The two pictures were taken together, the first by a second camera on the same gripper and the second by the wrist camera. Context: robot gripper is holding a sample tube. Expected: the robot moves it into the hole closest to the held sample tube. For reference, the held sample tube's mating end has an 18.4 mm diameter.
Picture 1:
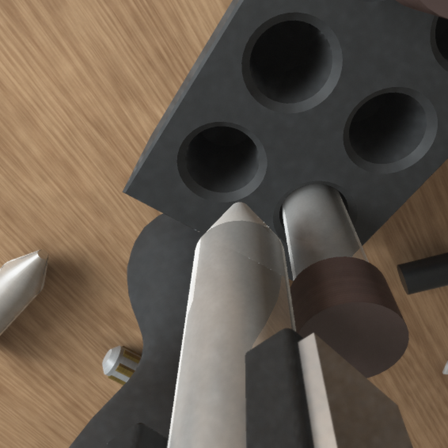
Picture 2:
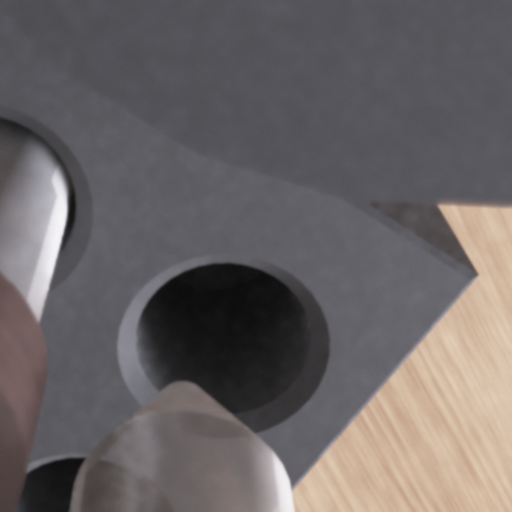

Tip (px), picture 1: (239, 210)
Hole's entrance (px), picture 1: (222, 164)
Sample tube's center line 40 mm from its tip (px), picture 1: (240, 361)
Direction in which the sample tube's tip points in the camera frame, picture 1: [0.00, -0.48, 0.88]
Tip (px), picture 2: (182, 401)
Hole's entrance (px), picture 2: (223, 350)
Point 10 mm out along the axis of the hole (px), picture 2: (227, 398)
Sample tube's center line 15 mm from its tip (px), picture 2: (182, 495)
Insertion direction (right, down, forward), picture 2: [0.00, -0.40, 0.92]
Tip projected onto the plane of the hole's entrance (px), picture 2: (182, 319)
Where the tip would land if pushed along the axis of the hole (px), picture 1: (239, 177)
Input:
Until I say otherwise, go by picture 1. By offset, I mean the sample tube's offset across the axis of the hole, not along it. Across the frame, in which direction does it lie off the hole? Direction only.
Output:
right
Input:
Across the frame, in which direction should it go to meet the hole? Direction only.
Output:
left
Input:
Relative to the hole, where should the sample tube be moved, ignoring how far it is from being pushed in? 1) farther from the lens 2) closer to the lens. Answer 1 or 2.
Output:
2
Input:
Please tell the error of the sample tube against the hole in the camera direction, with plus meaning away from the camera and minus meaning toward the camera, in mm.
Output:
+3.8 mm
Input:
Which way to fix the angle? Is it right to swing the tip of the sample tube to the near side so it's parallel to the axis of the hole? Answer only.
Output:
No
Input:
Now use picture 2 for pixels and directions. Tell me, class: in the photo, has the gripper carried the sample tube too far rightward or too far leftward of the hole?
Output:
It has carried it too far leftward.
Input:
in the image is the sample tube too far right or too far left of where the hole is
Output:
too far left
